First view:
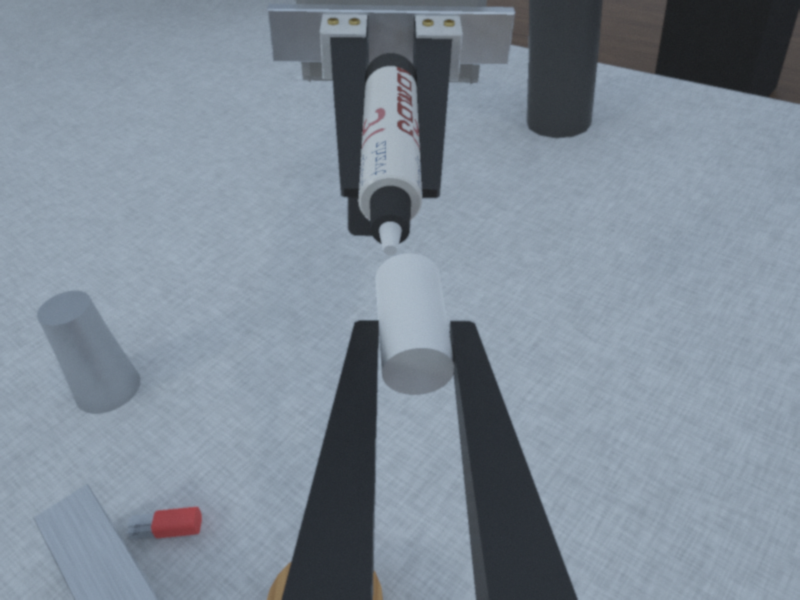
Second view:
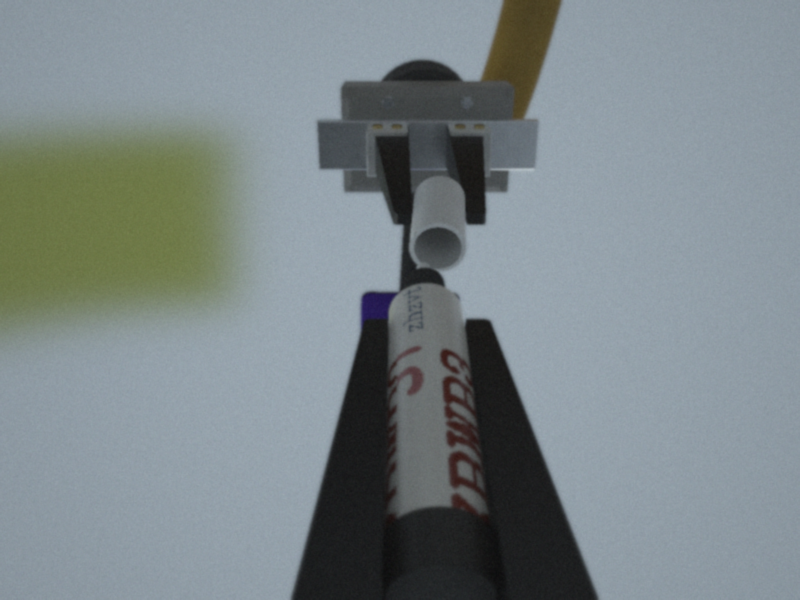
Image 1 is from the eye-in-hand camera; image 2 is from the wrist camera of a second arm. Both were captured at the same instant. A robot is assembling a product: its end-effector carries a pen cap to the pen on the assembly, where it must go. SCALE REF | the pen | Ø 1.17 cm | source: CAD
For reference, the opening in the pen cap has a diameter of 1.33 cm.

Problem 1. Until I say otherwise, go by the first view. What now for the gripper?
Tilt the pen cap's rear end 4° left, pivoting on its leading end. Shift the pen cap 4.3 mm left and 0.6 mm towards the camera. Then push it straight on.
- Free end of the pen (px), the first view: (390, 250)
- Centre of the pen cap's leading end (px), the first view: (407, 276)
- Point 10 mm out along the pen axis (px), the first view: (390, 276)
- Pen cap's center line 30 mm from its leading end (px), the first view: (417, 369)
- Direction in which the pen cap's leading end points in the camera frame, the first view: [-0.07, -0.70, 0.71]
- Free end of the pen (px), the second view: (423, 267)
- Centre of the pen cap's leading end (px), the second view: (437, 248)
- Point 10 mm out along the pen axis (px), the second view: (422, 248)
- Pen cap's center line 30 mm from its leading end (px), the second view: (439, 200)
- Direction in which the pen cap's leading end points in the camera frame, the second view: [-0.06, 0.56, -0.83]
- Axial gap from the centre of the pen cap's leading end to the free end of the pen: 9.4 mm
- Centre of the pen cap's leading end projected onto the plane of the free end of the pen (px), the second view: (439, 266)
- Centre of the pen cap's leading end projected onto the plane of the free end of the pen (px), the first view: (406, 252)

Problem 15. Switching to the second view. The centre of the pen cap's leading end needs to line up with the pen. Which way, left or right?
Left

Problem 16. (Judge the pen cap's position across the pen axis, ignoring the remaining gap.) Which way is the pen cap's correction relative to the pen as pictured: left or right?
Left

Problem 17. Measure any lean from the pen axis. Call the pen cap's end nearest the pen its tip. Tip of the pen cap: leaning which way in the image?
Left

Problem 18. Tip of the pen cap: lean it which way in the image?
Right
